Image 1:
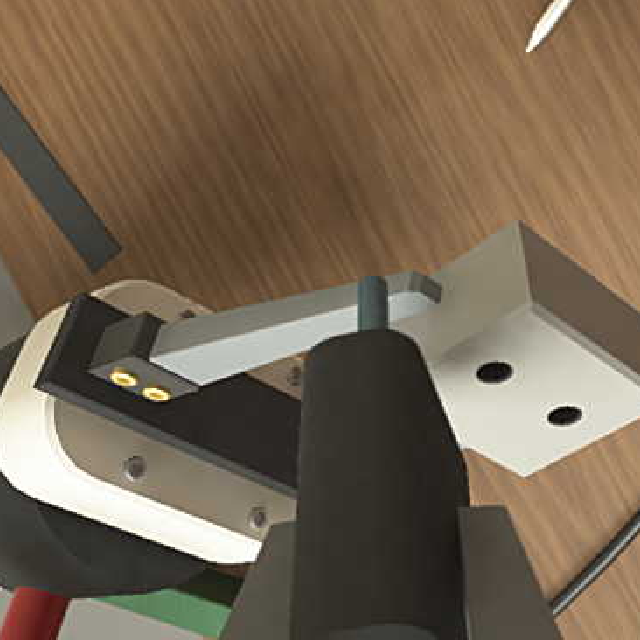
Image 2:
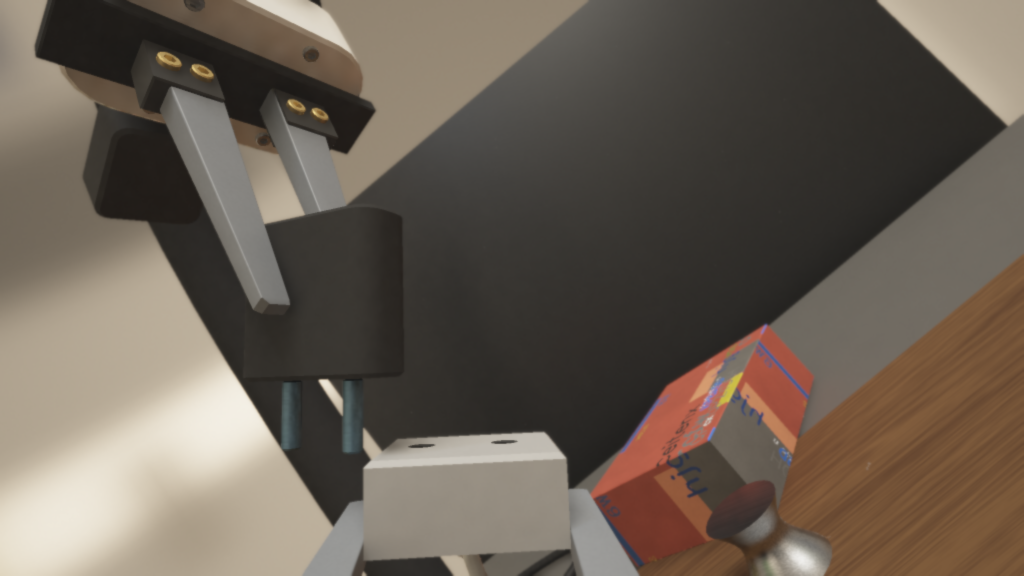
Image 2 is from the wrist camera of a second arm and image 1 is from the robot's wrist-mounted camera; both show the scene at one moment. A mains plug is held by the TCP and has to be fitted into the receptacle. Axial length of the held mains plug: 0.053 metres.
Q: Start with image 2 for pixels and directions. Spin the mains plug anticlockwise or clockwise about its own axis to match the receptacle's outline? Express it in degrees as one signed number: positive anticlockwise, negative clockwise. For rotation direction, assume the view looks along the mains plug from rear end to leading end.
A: 30
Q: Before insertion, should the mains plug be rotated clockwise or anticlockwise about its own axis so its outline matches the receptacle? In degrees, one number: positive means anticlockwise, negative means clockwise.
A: 30
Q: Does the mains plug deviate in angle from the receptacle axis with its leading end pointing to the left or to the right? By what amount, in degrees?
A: 0 degrees
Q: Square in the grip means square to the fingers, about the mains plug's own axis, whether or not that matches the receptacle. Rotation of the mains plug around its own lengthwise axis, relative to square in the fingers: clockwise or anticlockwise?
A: anticlockwise
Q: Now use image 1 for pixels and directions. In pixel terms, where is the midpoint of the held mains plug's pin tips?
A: (389, 321)
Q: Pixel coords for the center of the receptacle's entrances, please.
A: (530, 395)
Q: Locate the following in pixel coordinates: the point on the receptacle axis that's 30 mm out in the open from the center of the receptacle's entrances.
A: (557, 574)
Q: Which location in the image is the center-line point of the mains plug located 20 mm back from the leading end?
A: (392, 440)
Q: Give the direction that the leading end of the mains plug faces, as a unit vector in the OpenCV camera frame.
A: [-0.08, -0.66, 0.75]
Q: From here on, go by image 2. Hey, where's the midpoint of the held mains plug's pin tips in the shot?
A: (321, 451)
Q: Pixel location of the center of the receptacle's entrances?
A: (463, 443)
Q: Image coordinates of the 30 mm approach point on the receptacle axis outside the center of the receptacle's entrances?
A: (459, 314)
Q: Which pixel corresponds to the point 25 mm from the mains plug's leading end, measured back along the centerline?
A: (322, 339)
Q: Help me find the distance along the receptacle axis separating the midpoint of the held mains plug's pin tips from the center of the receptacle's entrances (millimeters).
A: 0.2 mm
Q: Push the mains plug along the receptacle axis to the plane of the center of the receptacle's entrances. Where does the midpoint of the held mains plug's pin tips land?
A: (321, 452)
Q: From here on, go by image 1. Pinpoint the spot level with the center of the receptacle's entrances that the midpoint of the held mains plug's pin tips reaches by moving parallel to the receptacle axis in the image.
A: (389, 321)
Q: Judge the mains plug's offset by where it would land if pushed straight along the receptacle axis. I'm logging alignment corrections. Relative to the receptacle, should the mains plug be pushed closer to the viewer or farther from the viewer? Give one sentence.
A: It should be pushed farther from the viewer.
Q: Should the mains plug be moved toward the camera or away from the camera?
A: away from the camera
